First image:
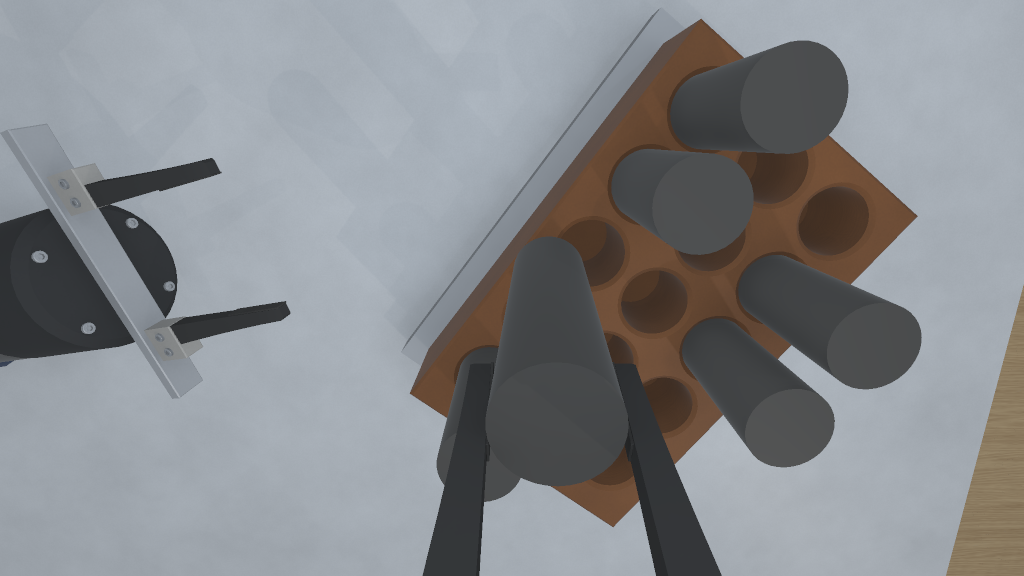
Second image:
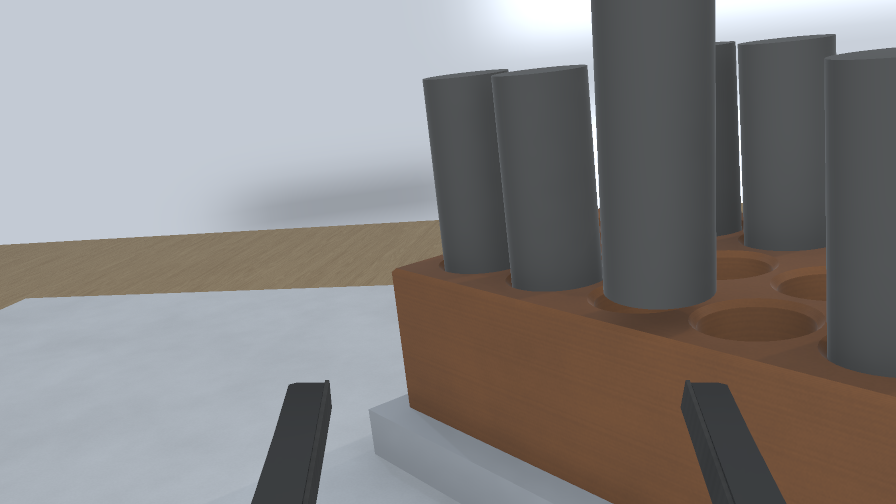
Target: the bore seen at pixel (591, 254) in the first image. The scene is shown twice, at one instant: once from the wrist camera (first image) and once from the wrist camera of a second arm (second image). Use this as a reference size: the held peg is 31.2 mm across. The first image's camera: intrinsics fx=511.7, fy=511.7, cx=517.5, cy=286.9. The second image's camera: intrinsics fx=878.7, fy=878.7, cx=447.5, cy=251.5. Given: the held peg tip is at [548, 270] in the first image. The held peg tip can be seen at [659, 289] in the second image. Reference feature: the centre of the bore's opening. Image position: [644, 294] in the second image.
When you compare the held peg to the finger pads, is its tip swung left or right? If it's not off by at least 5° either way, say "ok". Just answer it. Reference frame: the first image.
ok
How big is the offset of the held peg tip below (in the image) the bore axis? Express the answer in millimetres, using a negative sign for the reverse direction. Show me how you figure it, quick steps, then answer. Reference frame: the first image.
Tip at [548, 270], bore at [591, 254]
Gap along the axis ≈ 7.9 mm
Pushed straight in, it lands at [547, 266]
Its miss has a component of 11.9 px down in the image
Scale that way ≈ 2.13 px/mm
Offset = 11.9 / 2.13 = 5.6 mm
=> 5.6
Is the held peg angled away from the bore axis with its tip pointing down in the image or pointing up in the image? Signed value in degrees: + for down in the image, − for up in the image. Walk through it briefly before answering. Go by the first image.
Tip at [548, 270]
50 mm back along its center line: [550, 310]
If it were straight, that would be at [556, 306]
The difference has a component of 4.6 px down in the image
At about 2.7 px/mm, that's 4.6 / 2.7 = 1.7 mm
Its tail end leans asin(1.7 / 50) = 2° that way, so its tip points up in the image
=> -2
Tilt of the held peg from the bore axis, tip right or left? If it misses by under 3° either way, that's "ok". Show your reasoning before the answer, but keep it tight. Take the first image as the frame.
Tip at [548, 270]
50 mm back along its center line: [550, 310]
If it were straight, that would be at [556, 306]
The difference has a component of 6.1 px left
At about 2.85 px/mm, that's 6.1 / 2.85 = 2.1 mm
Its tail end leans asin(2.1 / 50) = 2° that way, so its tip points right
=> ok
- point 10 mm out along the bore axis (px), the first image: [594, 259]
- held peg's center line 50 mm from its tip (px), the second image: [654, 113]
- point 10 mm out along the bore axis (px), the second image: [642, 263]
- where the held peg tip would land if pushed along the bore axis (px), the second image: [660, 315]
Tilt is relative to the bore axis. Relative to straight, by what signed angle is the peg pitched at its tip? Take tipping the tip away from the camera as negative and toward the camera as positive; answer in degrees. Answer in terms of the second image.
-3°
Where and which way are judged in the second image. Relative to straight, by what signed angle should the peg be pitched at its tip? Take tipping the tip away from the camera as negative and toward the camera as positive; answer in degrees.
+3°
